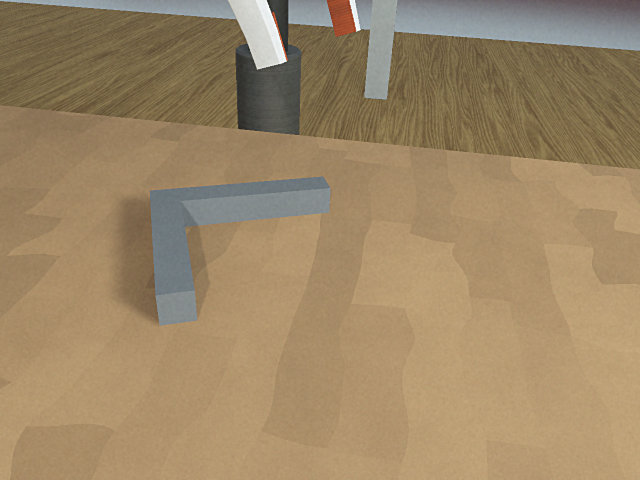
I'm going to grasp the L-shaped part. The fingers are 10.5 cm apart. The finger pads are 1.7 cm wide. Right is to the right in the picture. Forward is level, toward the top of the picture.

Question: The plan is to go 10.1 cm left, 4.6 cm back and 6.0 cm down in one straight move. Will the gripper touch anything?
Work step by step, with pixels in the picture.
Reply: Path of the gripper's tip: [314, 47] to [155, 150]
Height above the table: 11.2 cm to 5.2 cm
Nothing is in the way.
Answer: No.
